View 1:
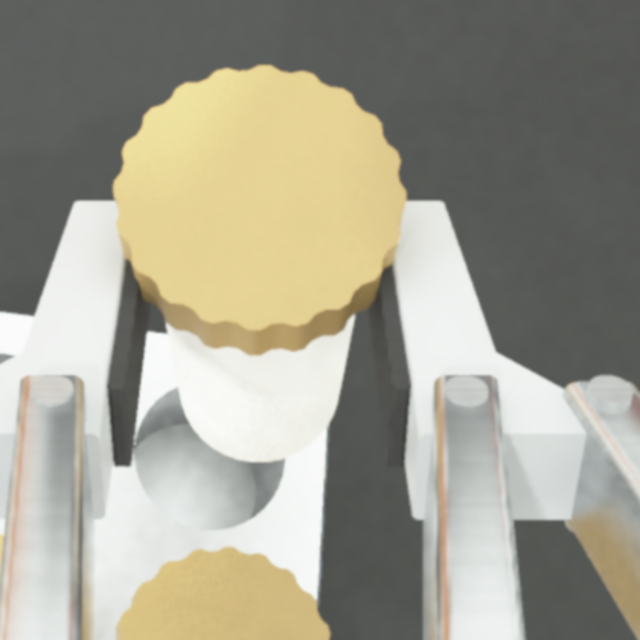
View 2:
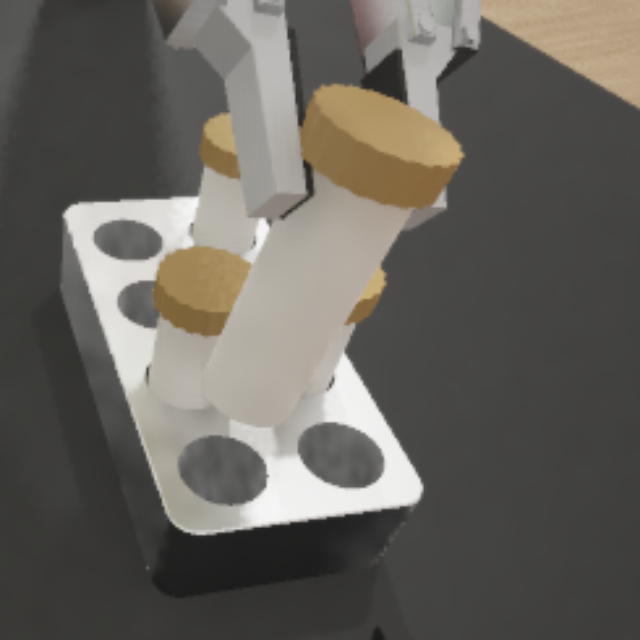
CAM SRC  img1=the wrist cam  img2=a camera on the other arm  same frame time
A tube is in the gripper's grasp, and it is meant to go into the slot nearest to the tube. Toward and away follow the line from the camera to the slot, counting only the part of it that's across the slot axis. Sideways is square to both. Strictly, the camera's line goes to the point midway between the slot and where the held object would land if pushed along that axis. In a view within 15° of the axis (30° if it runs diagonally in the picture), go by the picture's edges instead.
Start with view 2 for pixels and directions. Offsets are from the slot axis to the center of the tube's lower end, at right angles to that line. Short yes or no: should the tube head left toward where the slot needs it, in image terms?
No
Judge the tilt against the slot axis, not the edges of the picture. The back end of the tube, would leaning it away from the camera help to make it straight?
No
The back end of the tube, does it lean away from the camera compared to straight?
Yes
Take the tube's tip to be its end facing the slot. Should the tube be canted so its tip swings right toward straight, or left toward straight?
Right
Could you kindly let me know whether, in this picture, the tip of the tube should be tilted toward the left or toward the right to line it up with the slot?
The tip should be tilted toward the right.
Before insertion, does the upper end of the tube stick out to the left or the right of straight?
right
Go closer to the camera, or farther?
Farther.
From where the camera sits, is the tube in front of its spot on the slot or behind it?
in front
